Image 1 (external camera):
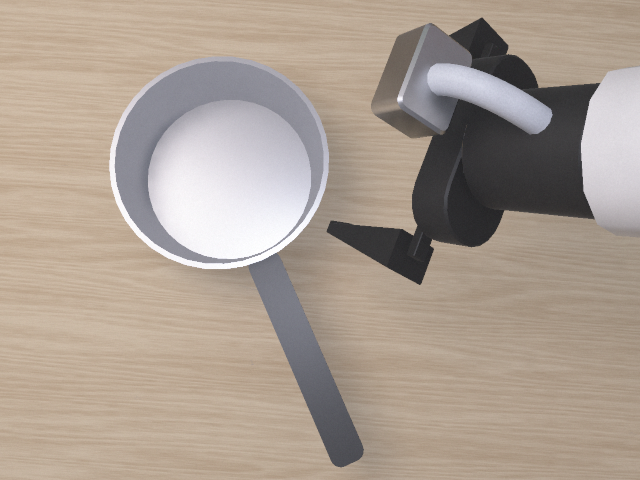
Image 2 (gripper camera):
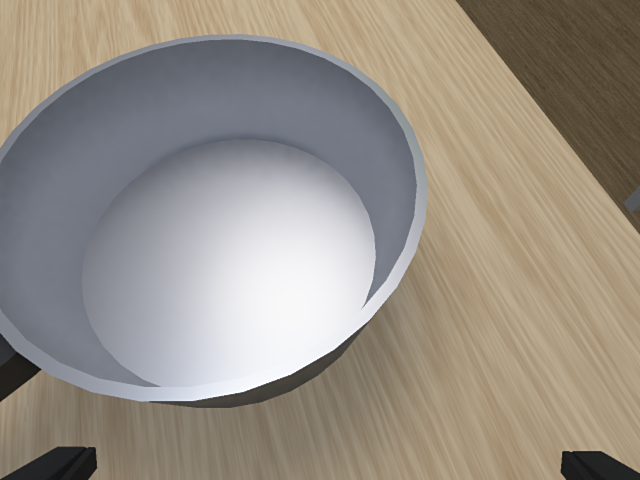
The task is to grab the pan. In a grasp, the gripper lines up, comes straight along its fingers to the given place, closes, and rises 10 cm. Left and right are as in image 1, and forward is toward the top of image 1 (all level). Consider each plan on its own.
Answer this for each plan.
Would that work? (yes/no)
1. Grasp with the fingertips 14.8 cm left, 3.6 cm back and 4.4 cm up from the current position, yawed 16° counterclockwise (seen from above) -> no
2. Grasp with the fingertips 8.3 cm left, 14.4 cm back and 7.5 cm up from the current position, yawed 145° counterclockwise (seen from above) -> no
